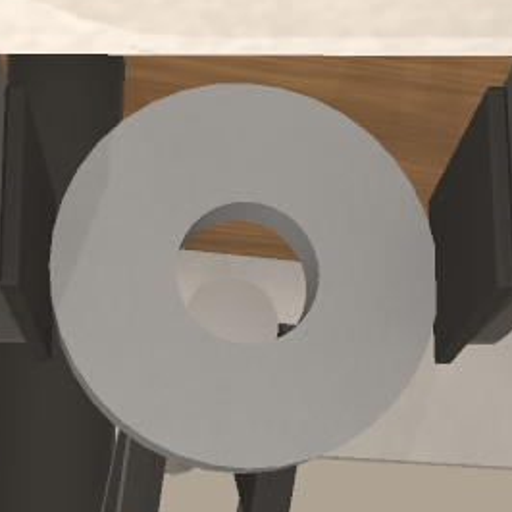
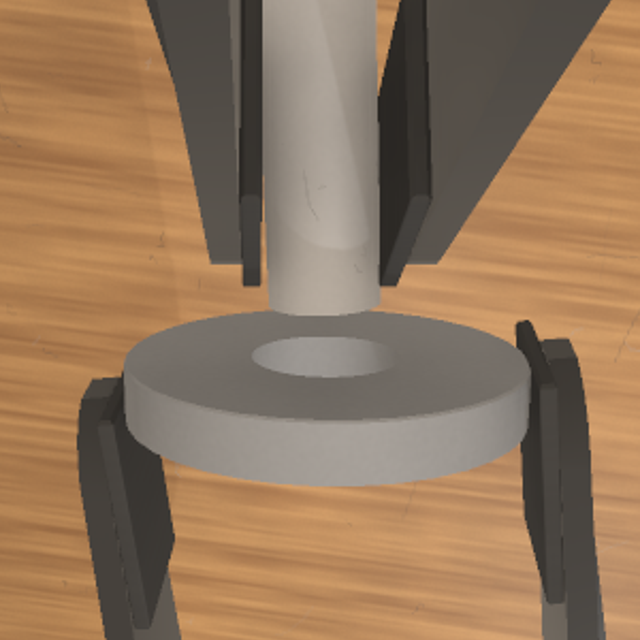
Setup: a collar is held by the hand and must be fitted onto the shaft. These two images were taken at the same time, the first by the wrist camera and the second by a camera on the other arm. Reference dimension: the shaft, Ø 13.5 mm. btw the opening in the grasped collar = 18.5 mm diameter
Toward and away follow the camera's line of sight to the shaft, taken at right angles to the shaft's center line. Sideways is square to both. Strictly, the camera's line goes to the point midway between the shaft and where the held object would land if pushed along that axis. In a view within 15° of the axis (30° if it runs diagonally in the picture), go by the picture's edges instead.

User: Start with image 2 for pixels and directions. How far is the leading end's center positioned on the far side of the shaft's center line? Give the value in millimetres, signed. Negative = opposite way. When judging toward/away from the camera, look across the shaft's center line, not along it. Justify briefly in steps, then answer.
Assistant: Image 2: leading end at (325, 355), shaft at (324, 302)
Image 1: leading end at (238, 287), shaft at (230, 324)
Let g be the gap along the axis, d the offset away from image 2's camera, and s the offset to the right in image 2
s ≈ -0.1 mm
In image 2 it looks 6.6 mm out along the axis: 0.97 g - 0.23 d = 6.6
In image 1 it looks 4.8 mm out along the axis: 0.25 g + 0.89 d - 0.38 s = 4.8
Solving: g = 7.6 mm, d = 3.2 mm
=> 3.2

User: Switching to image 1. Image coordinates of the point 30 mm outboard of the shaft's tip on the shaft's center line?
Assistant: (260, 263)

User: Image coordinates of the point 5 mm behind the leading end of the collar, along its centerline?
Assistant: (244, 277)

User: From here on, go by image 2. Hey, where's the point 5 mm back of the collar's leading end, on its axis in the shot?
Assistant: (325, 393)

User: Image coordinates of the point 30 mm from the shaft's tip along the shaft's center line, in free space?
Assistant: (331, 531)

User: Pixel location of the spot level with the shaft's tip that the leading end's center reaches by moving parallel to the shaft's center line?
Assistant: (323, 296)

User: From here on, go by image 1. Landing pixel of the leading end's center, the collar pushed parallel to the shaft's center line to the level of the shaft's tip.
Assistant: (232, 301)
